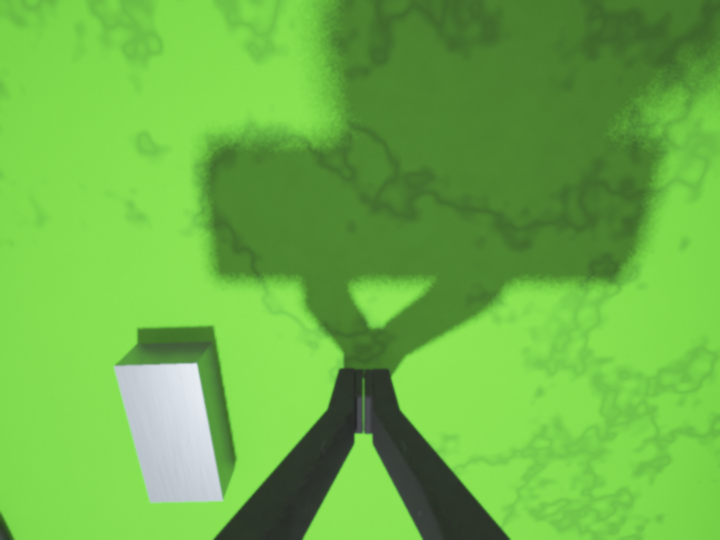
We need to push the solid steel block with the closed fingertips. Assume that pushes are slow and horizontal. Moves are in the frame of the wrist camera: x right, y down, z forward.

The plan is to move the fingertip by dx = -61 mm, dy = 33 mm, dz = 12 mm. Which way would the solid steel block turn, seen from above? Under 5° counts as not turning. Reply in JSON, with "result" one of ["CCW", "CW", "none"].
{"result": "CW"}

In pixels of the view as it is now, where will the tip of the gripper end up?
(187, 472)

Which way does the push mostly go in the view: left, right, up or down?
left

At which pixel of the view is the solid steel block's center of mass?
(180, 423)

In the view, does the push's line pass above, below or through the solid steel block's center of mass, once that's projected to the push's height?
Below it

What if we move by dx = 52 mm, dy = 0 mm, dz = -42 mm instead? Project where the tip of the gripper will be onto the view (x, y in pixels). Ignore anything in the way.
(604, 439)

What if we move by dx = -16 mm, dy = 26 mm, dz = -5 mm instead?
(310, 478)

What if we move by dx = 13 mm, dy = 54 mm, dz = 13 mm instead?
(401, 531)
